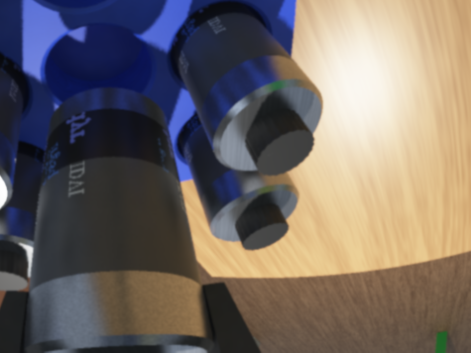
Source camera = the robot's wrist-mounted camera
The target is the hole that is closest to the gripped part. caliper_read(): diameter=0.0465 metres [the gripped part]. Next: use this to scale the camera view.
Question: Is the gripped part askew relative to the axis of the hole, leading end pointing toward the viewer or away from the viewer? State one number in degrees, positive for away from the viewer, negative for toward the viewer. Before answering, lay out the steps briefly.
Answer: Leading end at (108, 130)
50 mm back along its center line: (113, 240)
If it were straight, that would be at (124, 239)
The difference has a component of 0.1 px away from the viewer
At about 1.57 px/mm, that's 0.1 / 1.57 = 0.1 mm
Its back end leans asin(0.1 / 50) = 0° that way
Final answer: 0
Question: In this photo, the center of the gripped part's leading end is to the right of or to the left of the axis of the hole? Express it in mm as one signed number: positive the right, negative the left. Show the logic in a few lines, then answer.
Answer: Leading end at (108, 130), hole at (98, 74)
Gap along the axis ≈ 40.0 mm
Pushed straight in, it lands at (100, 73)
Its miss has a component of 1.9 px to the right
Scale that way ≈ 2.1 px/mm
Offset = 1.9 / 2.1 = 0.9 mm
Final answer: 0.9
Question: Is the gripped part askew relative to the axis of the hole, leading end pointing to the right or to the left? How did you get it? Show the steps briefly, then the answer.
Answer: Leading end at (108, 130)
50 mm back along its center line: (113, 240)
If it were straight, that would be at (124, 239)
The difference has a component of 11.2 px to the left
At about 3.35 px/mm, that's 11.2 / 3.35 = 3.3 mm
Its back end leans asin(3.3 / 50) = 4° that way, so its leading end points to the right
Final answer: Right
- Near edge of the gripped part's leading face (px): (102, 88)
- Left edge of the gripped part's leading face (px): (54, 133)
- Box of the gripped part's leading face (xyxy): [54, 88, 162, 165]
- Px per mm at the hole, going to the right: 2.1
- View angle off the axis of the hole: 35°
